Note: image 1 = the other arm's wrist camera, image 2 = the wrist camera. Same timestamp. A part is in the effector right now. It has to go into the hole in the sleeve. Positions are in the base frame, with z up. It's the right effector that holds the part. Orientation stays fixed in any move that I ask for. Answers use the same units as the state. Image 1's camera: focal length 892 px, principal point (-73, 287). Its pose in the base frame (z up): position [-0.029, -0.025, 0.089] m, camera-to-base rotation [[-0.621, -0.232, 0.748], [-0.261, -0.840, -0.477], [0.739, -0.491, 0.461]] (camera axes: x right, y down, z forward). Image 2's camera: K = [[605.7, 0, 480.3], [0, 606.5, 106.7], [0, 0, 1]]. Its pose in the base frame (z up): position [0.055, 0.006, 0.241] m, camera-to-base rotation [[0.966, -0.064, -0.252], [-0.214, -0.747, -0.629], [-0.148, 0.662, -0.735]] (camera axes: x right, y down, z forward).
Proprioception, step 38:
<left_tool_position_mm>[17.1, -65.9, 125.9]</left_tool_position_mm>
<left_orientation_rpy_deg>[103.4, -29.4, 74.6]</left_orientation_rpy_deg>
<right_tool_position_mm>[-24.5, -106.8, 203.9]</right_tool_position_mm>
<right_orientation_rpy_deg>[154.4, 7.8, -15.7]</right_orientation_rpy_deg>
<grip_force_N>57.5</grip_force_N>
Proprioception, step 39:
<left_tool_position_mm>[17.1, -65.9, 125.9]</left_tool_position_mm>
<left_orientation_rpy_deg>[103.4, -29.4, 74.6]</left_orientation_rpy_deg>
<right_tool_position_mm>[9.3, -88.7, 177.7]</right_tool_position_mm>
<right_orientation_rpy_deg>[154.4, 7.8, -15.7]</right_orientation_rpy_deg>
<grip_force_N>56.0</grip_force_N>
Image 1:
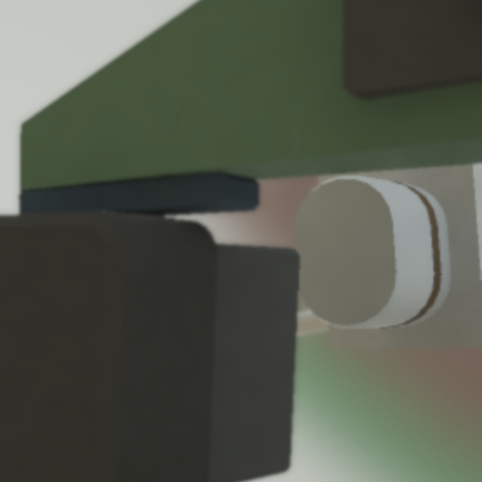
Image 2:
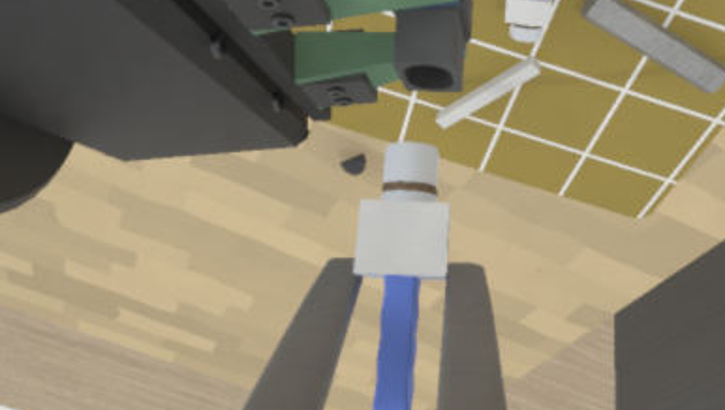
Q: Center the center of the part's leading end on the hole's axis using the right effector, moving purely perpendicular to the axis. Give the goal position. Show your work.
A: Now at [9.3, -88.7, 177.7]
Move by [-1.2, -7.8, -4.6]
x: 9.3 - 1.2 = 8.1
y: -88.7 - 7.8 = -96.5
z: 177.7 - 4.6 = 173.1
Final answer: [8.1, -96.5, 173.1]
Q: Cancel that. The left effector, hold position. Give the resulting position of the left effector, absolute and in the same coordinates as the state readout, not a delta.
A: [17.1, -65.9, 125.9]
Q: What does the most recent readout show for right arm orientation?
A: [154.4, 7.8, -15.7]
